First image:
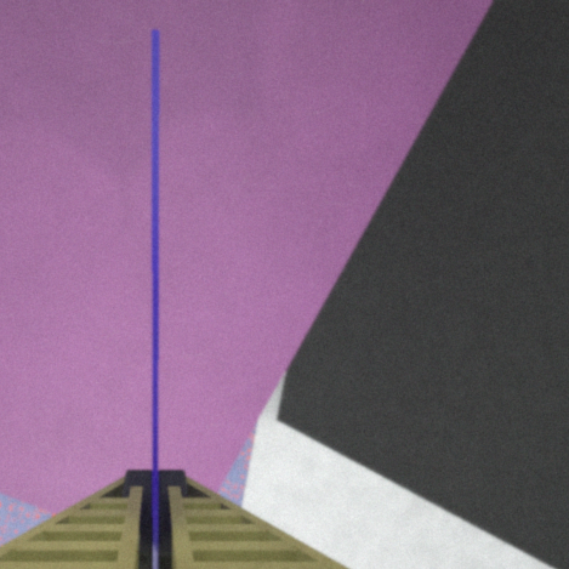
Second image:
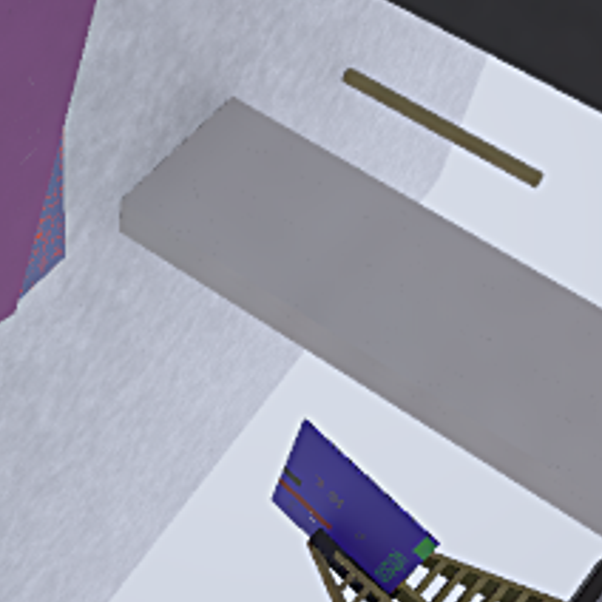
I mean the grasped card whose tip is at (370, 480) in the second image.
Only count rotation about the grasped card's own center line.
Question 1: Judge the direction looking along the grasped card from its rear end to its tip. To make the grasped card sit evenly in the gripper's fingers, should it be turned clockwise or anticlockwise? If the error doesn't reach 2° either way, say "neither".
neither
